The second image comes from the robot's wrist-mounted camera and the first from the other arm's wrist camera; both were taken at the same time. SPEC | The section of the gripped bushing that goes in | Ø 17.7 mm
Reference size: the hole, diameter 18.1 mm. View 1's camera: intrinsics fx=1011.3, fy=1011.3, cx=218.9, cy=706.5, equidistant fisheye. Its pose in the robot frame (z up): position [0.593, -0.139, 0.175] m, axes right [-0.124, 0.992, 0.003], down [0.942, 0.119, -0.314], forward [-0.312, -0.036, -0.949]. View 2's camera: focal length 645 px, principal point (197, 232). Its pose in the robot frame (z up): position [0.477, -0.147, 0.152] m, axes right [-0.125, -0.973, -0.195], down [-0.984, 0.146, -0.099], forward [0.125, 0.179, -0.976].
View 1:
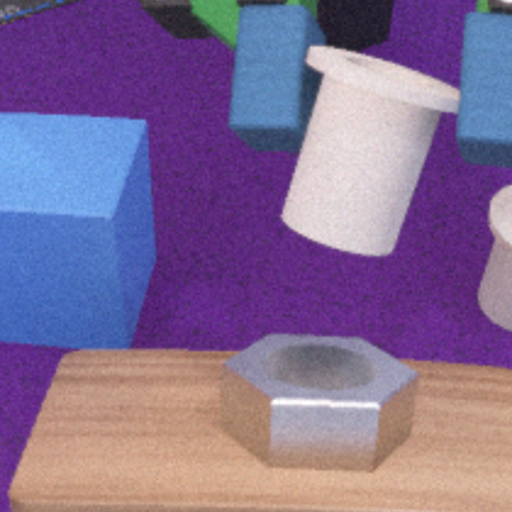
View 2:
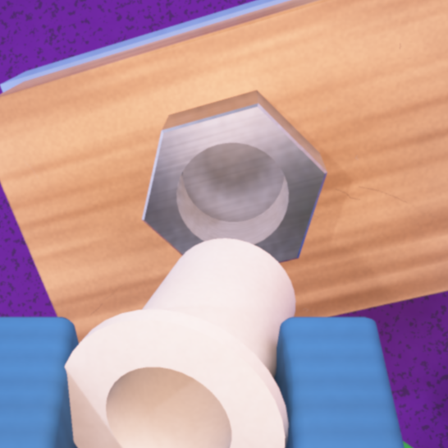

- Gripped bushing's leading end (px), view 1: (337, 231)
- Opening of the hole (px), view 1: (320, 366)
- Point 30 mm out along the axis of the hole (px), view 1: (333, 180)
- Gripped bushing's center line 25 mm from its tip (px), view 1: (386, 82)
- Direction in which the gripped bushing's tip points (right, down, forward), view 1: [-0.24, 0.68, 0.70]
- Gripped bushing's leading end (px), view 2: (231, 297)
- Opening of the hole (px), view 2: (232, 197)
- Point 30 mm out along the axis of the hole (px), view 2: (228, 282)
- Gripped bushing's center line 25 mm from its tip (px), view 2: (172, 412)
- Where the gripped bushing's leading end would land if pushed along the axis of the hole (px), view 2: (233, 239)
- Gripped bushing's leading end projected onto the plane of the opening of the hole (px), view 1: (329, 349)

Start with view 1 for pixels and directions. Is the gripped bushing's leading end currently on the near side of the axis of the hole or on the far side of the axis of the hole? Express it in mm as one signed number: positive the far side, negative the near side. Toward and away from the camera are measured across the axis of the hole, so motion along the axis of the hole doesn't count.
7

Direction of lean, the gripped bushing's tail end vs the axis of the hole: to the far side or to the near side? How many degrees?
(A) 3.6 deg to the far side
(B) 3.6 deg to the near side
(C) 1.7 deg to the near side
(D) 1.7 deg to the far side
C

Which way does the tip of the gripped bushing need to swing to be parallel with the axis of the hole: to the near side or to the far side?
Near side

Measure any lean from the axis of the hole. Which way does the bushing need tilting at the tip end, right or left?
Right

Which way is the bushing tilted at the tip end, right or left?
Left

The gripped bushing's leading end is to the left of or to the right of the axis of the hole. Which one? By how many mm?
Right, 1 mm

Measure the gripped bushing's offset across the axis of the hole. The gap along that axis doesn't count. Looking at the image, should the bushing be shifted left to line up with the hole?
Yes
